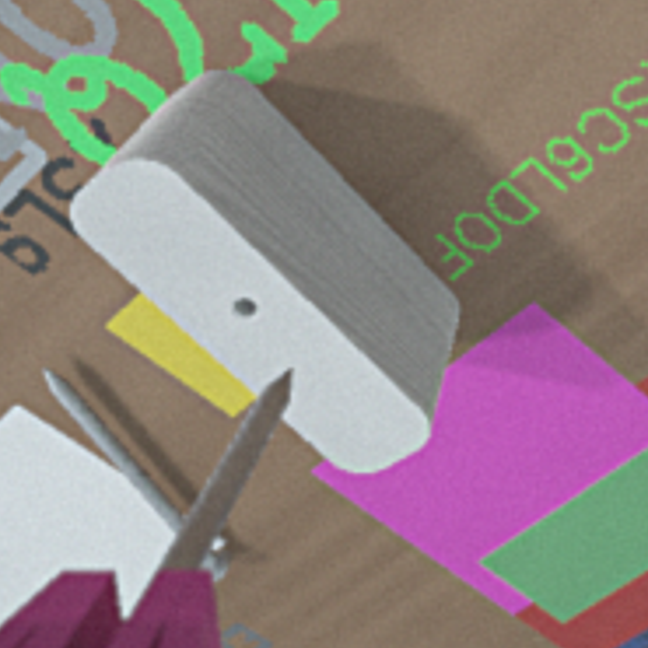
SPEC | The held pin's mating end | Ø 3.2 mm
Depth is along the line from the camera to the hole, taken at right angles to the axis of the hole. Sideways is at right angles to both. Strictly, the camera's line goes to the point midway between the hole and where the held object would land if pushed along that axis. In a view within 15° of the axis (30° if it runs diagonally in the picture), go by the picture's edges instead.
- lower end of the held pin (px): [291, 369]
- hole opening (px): [244, 309]
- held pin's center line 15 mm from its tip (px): [236, 465]
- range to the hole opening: 16.4 cm
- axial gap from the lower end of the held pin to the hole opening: 34.3 mm
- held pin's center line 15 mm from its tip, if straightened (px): [238, 485]
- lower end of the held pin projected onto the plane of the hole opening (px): [372, 192]
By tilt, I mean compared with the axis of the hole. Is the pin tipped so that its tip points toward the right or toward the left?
Its tip points toward the right.
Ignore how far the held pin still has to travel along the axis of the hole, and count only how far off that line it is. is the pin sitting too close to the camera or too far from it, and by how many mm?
too close to the camera, 28.9 mm
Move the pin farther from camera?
Yes
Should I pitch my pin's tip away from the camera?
No.
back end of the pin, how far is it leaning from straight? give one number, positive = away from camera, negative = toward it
-8°
